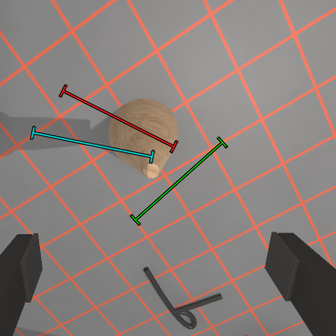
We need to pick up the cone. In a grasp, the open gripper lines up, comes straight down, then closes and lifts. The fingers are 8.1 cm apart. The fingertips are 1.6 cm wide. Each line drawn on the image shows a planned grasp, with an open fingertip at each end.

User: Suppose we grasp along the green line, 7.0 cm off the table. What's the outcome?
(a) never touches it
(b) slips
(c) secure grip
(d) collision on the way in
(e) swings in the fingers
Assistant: a
